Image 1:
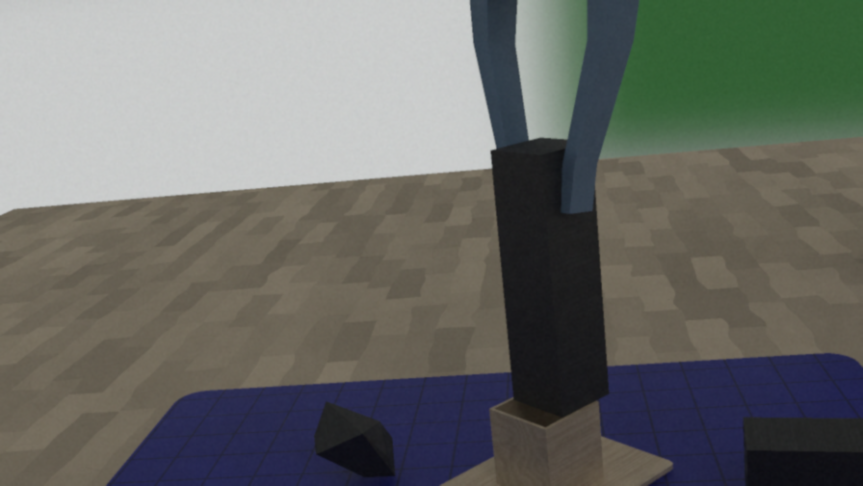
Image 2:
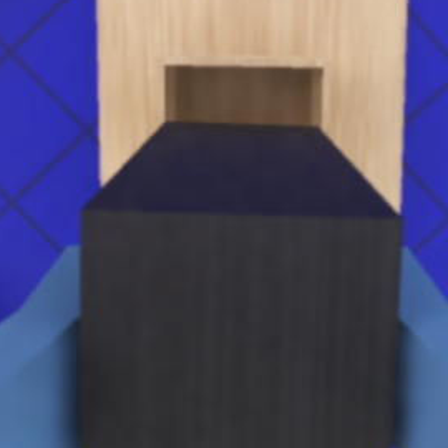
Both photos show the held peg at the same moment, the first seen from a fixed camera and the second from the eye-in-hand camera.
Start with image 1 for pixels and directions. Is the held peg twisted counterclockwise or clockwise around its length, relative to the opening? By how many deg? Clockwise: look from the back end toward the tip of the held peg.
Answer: Clockwise, 1 degree
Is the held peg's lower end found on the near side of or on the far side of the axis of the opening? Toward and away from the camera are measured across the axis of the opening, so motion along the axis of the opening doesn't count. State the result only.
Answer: Far side
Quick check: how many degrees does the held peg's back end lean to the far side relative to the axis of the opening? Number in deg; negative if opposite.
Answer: 0
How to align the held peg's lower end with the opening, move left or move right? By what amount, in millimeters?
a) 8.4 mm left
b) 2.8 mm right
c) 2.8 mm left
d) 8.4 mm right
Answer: a
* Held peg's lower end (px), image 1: [561, 396]
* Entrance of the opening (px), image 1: [543, 405]
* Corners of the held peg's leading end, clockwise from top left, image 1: [513, 399], [559, 377], [609, 394], [562, 417]
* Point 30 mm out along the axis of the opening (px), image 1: [538, 344]
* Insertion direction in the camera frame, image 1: [0.11, 0.96, 0.25]
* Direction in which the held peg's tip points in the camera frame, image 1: [0.11, 0.96, 0.25]
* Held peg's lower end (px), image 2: [240, 199]
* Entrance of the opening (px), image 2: [243, 145]
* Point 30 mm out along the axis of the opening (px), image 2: [244, 161]
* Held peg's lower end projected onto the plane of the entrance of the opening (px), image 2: [240, 199]
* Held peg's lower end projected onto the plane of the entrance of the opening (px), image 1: [561, 397]
